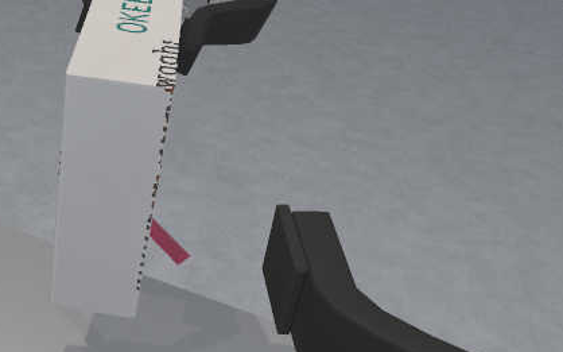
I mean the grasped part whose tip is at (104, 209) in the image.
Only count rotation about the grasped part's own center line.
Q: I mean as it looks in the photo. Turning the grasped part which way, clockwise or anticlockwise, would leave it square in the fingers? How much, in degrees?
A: 15° clockwise
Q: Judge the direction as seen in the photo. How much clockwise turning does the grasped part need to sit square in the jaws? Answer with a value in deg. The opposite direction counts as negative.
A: 15
